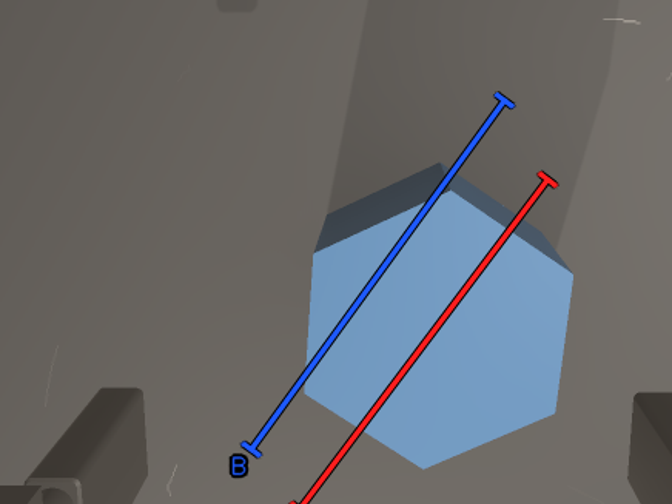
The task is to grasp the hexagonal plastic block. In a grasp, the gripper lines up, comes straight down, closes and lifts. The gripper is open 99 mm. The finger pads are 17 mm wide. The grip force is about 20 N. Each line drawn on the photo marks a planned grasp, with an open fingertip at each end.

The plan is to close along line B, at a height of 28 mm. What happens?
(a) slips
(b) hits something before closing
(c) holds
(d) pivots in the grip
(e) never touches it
c
